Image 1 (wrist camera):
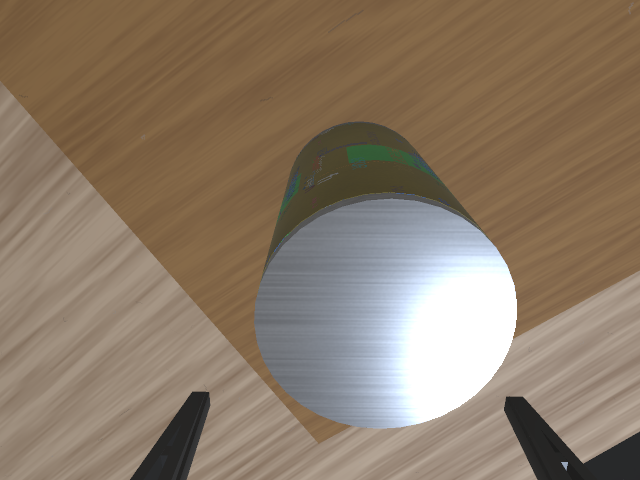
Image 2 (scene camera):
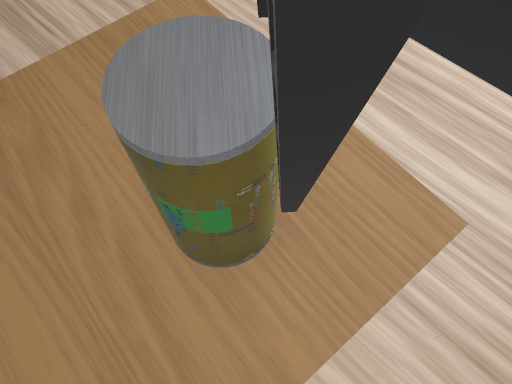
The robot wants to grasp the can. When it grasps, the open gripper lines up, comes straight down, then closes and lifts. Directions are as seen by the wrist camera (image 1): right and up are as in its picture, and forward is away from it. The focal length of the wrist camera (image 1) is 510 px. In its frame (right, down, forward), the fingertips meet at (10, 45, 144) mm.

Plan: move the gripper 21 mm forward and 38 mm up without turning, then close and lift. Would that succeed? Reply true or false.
true

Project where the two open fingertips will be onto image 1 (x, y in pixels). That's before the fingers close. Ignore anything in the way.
(223, 261) and (480, 265)
